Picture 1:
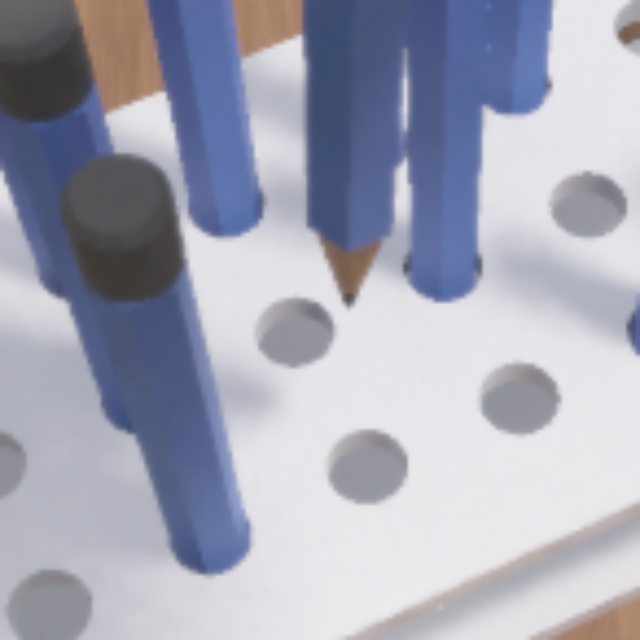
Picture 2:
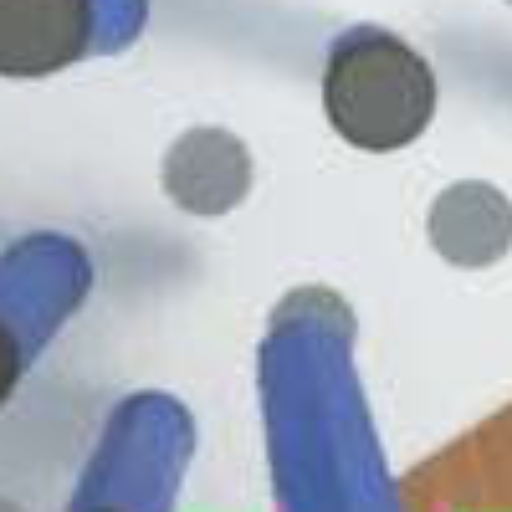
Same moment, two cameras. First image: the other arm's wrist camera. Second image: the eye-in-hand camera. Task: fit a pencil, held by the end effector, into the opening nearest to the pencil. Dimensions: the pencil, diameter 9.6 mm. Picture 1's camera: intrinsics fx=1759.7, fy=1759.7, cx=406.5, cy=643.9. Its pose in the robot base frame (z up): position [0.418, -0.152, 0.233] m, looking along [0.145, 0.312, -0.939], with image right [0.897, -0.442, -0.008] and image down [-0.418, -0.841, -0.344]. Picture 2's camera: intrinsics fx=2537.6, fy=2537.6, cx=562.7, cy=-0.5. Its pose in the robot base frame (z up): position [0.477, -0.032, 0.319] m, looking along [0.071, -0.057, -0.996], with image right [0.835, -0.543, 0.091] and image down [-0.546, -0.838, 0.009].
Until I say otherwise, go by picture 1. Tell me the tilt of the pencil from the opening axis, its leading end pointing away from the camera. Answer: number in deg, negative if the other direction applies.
+4
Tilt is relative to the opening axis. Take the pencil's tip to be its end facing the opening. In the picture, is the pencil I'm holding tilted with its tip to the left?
Yes
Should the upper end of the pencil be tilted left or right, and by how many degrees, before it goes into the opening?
Left, 3 degrees
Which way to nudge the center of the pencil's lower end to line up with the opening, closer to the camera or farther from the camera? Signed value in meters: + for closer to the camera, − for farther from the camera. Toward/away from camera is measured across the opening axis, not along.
+0.0051
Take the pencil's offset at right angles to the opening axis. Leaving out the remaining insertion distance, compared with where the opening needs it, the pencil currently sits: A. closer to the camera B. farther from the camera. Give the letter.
B
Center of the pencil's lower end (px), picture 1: [348, 304]
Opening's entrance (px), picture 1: [367, 466]
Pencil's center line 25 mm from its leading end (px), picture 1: [352, 182]
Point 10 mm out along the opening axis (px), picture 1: [364, 429]
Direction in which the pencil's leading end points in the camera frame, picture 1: [-0.05, 0.28, 0.96]
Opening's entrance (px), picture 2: [312, 329]
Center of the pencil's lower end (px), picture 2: [292, 322]
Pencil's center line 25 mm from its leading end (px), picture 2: [304, 377]
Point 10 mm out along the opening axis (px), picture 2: [311, 342]
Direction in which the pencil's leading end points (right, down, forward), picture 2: [-0.15, -0.07, 0.99]
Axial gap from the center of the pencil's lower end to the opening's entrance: 0.0296 m
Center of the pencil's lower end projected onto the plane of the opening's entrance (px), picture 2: [296, 285]
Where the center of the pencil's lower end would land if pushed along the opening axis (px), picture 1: [358, 429]
